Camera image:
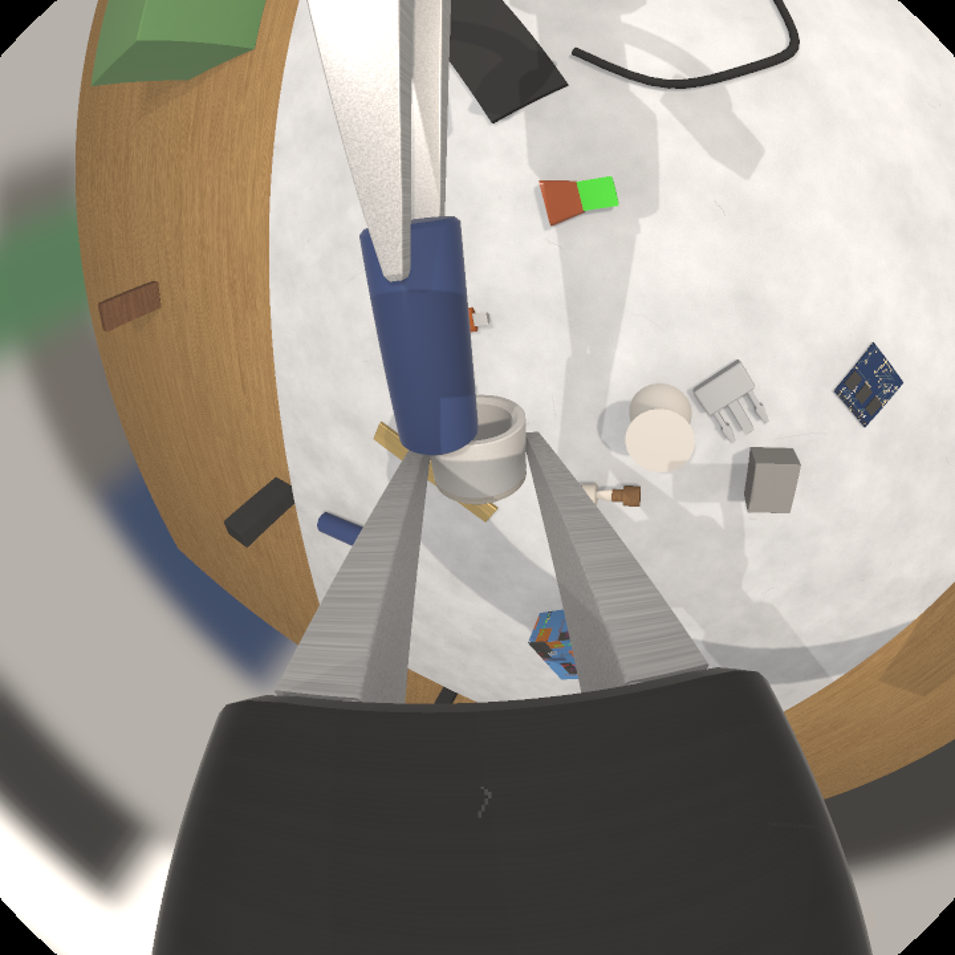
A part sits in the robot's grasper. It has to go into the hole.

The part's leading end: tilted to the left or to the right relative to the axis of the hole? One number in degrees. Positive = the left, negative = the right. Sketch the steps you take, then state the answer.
Leading end at [439, 433]
50 mm back along its center line: [418, 294]
If it were straight, that would be at [417, 293]
The difference has a component of 1.0 px to the right
At about 3.4 px/mm, that's 1.0 / 3.4 = 0.3 mm
Its tail end leans asin(0.3 / 50) = 0° that way
=> 0
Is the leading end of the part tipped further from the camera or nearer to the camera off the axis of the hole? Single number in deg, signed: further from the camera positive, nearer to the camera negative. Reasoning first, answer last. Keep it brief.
If it were straight, the part would be seen about 59° from end-on
It's seen about 56° from end-on
Its tail end leans 59 - 56 = 3° nearer to the camera, so its leading end points further from the camera
=> +3
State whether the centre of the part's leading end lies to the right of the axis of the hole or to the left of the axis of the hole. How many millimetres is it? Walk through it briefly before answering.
Leading end at [439, 433], hole at [474, 417]
Gap along the axis ≈ 0.7 mm
Pushed straight in, it lands at [439, 435]
Its miss has a component of 37.3 px to the left
Scale that way ≈ 2.75 px/mm
Offset = 37.3 / 2.75 = 13.6 mm
=> Left, 13.6 mm
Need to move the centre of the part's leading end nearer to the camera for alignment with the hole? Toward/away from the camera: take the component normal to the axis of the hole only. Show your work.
Leading end at [439, 433], hole at [474, 417]
Gap along the axis ≈ 0.7 mm
Pushed straight in, it lands at [439, 435]
Its miss has a component of 13.2 px nearer to the camera
Scale that way ≈ 1.39 px/mm
Offset = 13.2 / 1.39 = 9.5 mm
=> No
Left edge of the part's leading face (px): [403, 438]
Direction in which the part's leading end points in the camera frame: [0.07, 0.75, 0.65]
